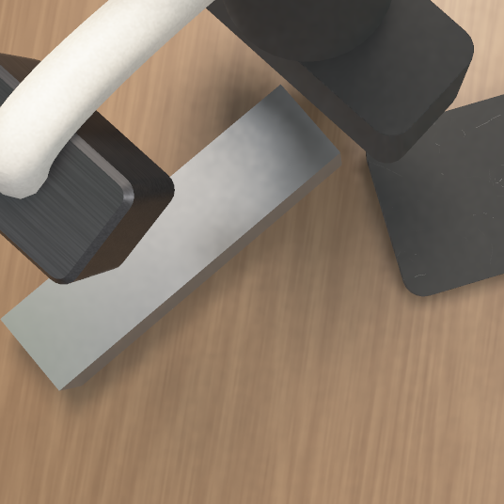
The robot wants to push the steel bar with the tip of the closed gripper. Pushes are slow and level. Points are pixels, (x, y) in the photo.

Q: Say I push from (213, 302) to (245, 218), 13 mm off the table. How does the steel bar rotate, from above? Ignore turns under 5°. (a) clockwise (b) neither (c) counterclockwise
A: c
